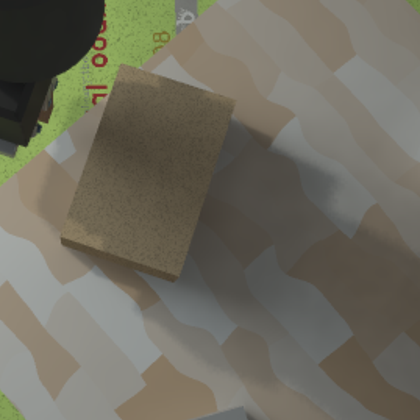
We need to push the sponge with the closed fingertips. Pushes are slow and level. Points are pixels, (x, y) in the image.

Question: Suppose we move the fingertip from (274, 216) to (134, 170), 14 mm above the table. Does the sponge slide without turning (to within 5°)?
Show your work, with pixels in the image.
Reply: In the image, it goes mostly left.
The center of mass is at (147, 174).
The push's line passes through the center of mass.
Pushing left, through the center of mass, slides it with almost no turn.
Answer: Yes.
